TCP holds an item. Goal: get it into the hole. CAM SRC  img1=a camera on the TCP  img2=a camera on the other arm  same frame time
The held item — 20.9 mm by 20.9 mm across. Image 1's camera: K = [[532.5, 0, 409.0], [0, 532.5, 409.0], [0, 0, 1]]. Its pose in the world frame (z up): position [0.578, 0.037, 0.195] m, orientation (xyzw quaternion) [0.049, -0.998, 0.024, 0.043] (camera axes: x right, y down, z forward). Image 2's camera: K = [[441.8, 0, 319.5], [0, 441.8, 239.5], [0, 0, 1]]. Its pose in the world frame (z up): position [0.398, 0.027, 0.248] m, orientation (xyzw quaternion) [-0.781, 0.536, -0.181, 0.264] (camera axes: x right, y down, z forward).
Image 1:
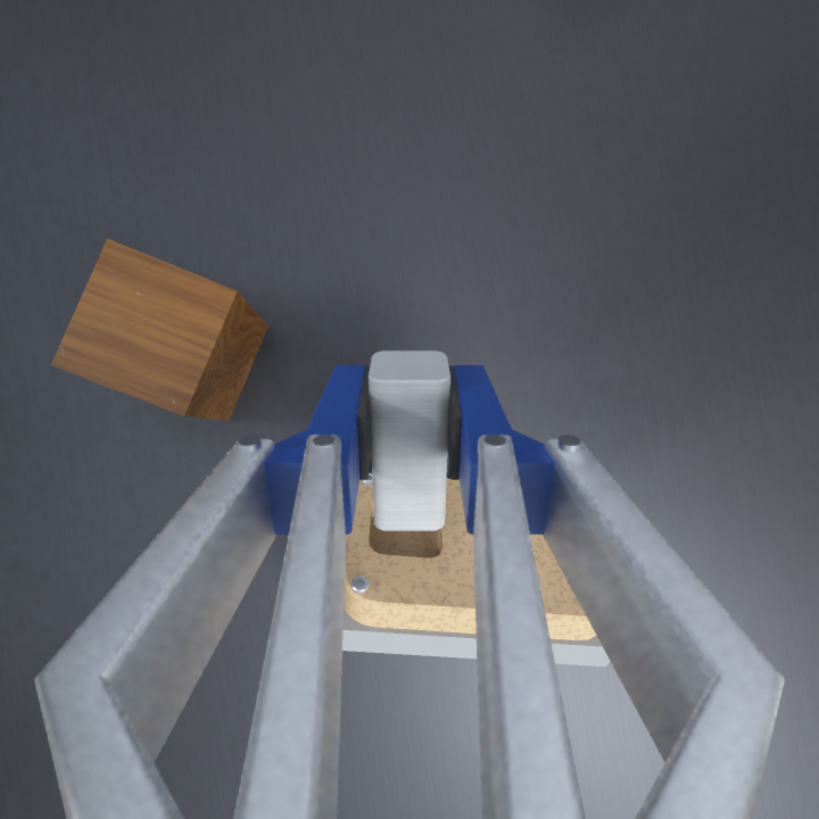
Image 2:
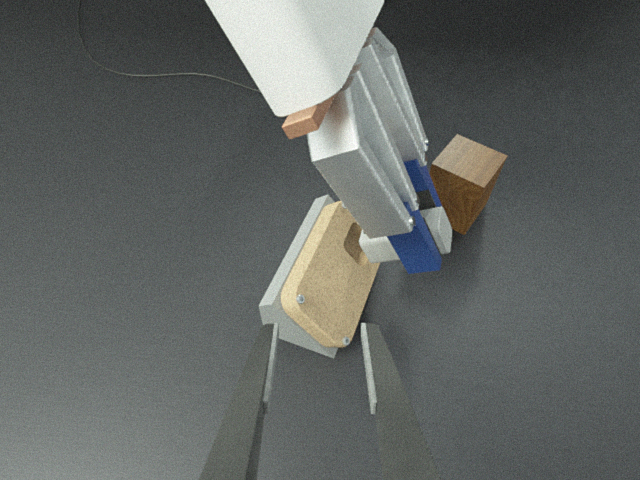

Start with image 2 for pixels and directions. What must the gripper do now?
Tilt the item's rear end 3° up in the image and 13° toward the camera, pivoting on its tip. Then push it straight in.
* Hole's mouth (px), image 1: (406, 526)
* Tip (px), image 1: (409, 509)
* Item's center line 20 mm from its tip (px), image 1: (409, 453)
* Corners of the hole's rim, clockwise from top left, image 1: (372, 495), (440, 501), (443, 559), (368, 553)
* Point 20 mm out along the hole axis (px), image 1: (414, 482)
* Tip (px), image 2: (368, 242)
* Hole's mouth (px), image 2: (358, 244)
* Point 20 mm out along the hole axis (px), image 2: (384, 238)
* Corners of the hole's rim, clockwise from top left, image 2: (353, 219), (374, 242), (363, 269), (341, 246)
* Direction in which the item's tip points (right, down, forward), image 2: [-0.85, 0.15, 0.51]
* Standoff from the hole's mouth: 7.9 mm
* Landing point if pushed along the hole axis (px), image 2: (358, 244)
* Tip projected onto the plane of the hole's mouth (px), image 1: (406, 525)

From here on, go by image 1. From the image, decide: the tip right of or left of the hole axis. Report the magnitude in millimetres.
0.0 mm
